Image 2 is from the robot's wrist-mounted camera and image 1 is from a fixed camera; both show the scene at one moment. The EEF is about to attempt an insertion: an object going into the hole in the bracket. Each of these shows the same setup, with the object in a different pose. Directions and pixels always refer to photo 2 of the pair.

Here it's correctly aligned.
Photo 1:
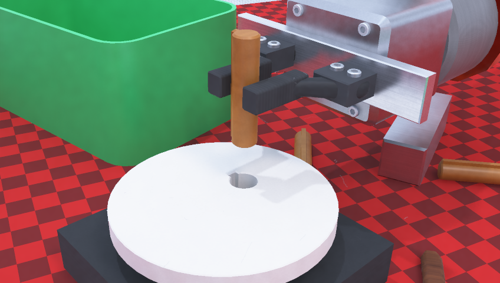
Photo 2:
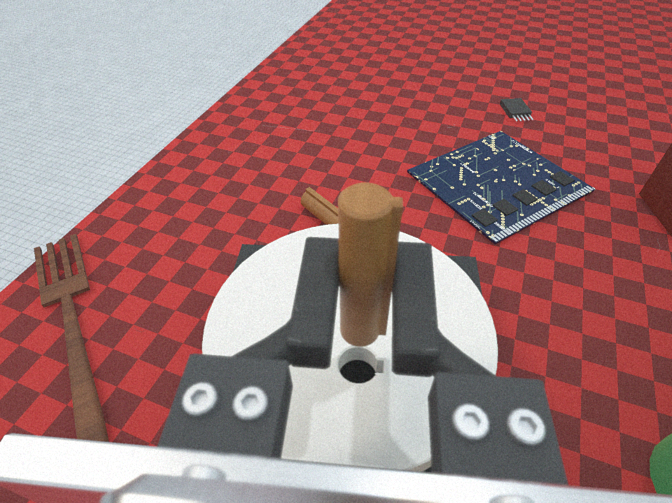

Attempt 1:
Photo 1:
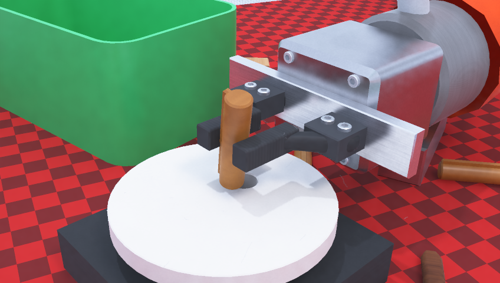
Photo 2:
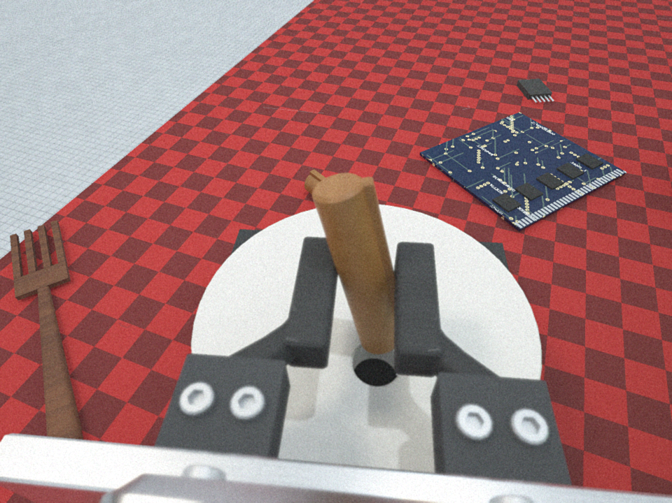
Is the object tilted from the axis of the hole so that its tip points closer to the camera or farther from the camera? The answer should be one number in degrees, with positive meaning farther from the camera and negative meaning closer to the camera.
-8
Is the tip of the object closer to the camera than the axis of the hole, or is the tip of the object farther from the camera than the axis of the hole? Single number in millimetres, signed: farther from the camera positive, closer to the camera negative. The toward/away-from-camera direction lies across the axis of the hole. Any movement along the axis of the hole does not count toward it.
6
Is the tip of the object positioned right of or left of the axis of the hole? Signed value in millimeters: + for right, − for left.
1

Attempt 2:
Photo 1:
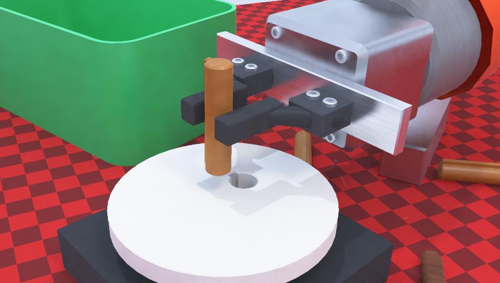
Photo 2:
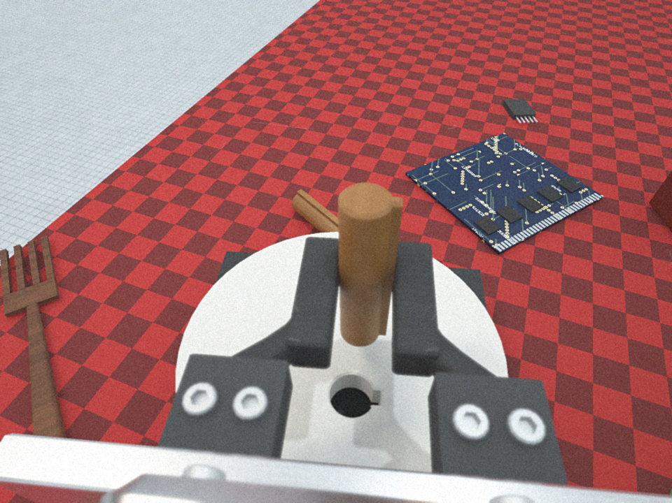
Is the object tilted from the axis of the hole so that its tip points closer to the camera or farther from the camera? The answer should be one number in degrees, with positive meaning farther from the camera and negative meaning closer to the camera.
0
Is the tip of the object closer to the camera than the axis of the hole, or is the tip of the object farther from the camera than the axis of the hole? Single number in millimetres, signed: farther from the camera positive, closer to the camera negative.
12
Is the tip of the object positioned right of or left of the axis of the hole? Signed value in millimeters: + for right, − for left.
1
